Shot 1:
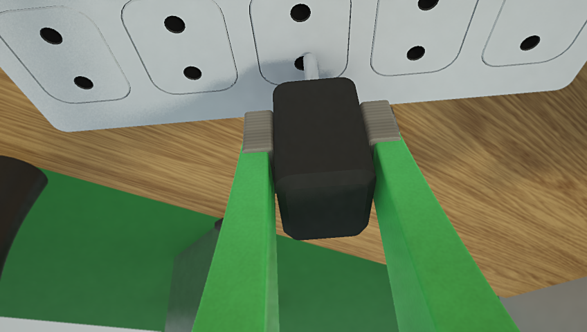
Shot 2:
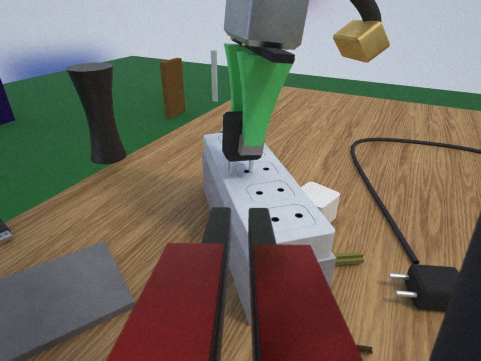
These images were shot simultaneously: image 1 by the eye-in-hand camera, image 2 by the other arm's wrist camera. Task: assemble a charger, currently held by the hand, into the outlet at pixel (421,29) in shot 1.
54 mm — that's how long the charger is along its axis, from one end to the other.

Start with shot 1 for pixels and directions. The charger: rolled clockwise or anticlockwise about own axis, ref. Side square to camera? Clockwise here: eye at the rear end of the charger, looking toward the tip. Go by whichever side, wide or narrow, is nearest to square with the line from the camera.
Clockwise
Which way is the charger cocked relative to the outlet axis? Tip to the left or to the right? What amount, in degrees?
Left, 1 degree
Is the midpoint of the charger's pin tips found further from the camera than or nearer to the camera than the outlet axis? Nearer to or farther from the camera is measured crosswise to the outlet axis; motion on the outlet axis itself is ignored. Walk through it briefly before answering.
Shot 1: tip at x=310, y=80, outlet at x=421, y=29
Shot 2: tip at x=240, y=171, outlet at x=269, y=191
Let g be the gap along the axis, d the offset away from shot 1's camera, and s the offset to the right in shot 1
s ≈ -38.8 mm
In shot 1 it looks -1.1 mm out along the axis: 0.65 g + 0.74 d + 0.17 s = -1.1
In shot 2 it looks 15.9 mm out along the axis: 0.85 g - 0.32 d - 0.42 s = 15.9
Solving: g = 1.8 mm, d = 5.9 mm
Final answer: Further
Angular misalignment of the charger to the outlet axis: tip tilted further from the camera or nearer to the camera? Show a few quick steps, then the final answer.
If it were straight, the charger would be seen about 43° from end-on
It's seen about 40° from end-on
Its rear end leans 43 - 40 = 3° nearer to the camera, so its tip points further from the camera
Final answer: Further
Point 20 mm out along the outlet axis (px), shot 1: x=438, y=71
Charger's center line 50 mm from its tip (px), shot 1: x=324, y=201
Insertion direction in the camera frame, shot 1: [-0.05, -0.82, 0.57]
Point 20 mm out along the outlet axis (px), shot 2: x=271, y=170
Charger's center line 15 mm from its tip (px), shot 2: x=241, y=157
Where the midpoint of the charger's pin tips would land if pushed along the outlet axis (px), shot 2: x=240, y=173
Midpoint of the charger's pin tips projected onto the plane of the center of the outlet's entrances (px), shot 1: x=310, y=77
